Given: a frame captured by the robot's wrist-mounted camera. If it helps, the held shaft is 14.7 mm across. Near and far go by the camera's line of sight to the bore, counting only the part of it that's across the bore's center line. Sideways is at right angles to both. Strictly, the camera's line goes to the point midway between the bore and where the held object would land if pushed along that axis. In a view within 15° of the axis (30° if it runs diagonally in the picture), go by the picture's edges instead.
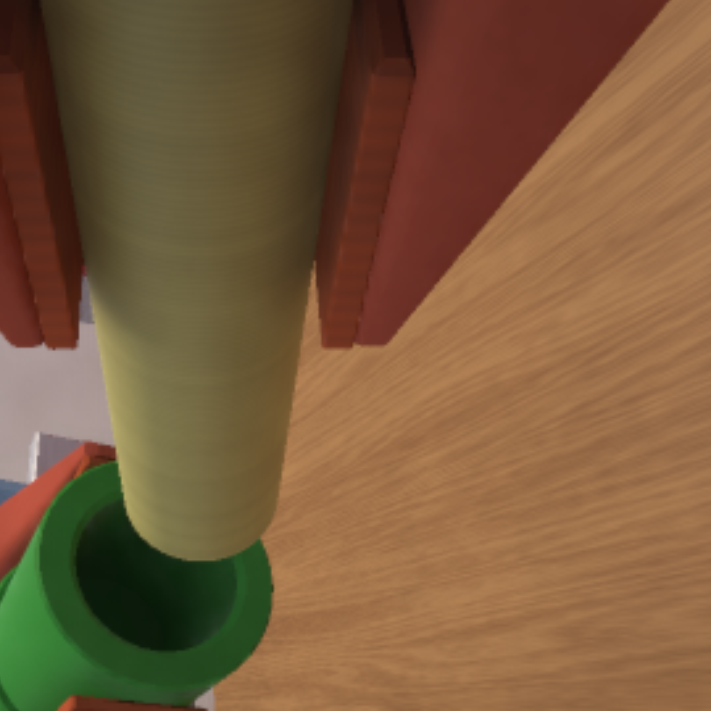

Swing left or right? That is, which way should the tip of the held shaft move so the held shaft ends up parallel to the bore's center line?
Left

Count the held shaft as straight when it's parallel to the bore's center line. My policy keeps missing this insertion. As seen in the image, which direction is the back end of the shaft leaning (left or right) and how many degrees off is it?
Left, 18 degrees

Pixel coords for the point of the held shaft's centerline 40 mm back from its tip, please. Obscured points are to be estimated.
(198, 119)

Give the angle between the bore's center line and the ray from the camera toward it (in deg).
31 deg

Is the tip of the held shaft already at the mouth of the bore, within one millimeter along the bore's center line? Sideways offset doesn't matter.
No

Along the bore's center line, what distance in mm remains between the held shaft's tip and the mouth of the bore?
15.7 mm

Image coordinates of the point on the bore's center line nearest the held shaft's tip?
(215, 503)

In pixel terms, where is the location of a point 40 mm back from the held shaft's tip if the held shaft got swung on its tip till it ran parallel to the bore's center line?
(457, 169)

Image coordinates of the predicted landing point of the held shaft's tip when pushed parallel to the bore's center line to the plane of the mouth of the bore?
(149, 558)
